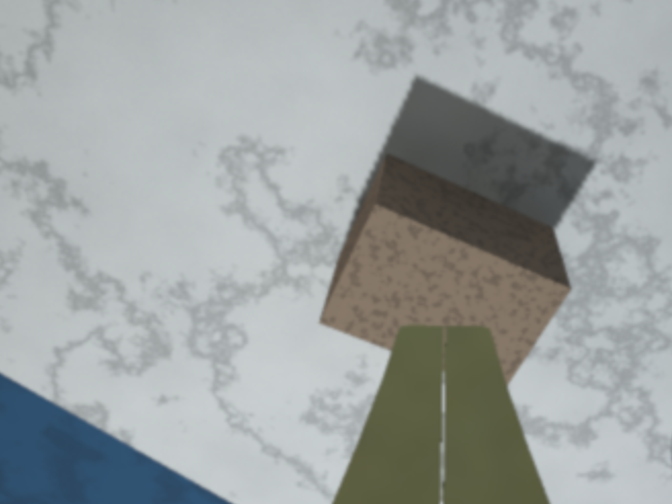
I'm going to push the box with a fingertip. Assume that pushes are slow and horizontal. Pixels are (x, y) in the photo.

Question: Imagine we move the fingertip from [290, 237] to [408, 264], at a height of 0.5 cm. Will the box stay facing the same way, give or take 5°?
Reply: No
